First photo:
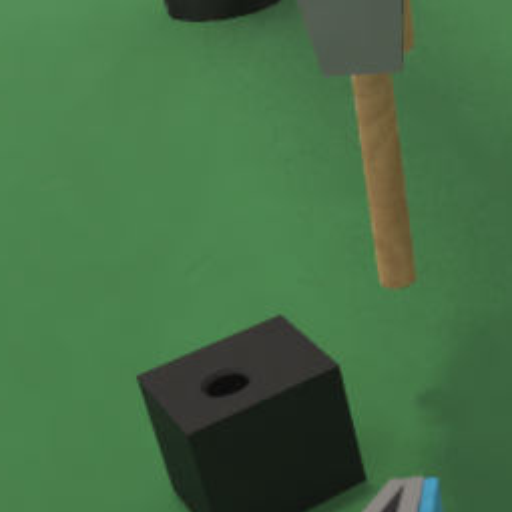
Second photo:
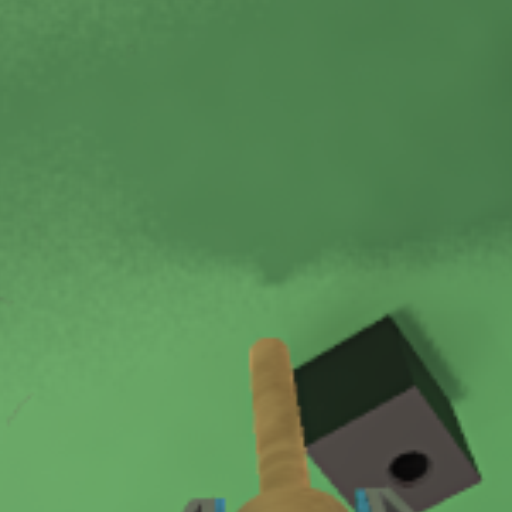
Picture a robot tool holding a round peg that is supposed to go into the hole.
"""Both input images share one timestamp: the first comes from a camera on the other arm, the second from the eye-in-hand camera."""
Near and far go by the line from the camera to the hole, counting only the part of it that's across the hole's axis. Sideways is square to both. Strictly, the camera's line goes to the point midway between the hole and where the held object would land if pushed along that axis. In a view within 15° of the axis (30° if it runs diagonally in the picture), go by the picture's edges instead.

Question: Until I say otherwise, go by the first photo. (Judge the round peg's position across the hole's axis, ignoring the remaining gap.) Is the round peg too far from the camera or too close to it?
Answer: Too far from the camera, by 22 mm.
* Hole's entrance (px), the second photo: [410, 469]
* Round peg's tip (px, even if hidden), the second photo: [268, 353]
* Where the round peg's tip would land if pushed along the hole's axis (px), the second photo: [268, 352]
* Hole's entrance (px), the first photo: [226, 381]
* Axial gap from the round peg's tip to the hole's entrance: 0 mm
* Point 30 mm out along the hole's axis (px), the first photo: [187, 249]
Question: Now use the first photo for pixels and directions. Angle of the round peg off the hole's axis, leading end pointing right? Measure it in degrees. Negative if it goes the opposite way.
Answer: -4
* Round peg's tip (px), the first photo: [398, 281]
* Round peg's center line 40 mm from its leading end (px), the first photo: [376, 111]
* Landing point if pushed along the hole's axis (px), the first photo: [398, 282]
